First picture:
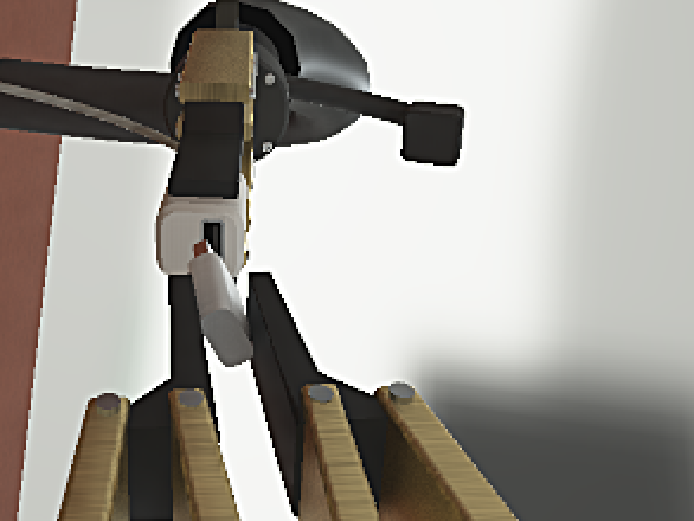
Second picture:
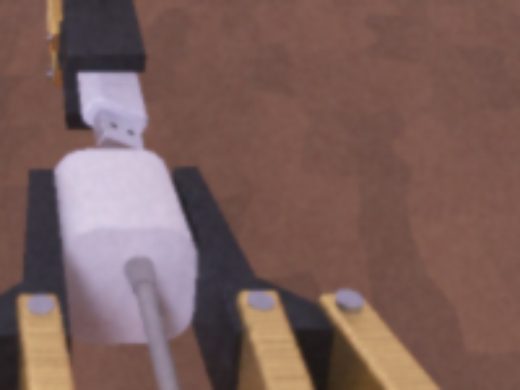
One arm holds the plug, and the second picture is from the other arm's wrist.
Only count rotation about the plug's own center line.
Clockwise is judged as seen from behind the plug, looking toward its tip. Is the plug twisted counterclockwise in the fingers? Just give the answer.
Yes
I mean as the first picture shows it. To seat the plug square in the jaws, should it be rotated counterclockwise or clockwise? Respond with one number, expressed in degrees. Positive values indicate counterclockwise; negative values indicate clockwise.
-28
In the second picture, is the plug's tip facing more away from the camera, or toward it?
Toward
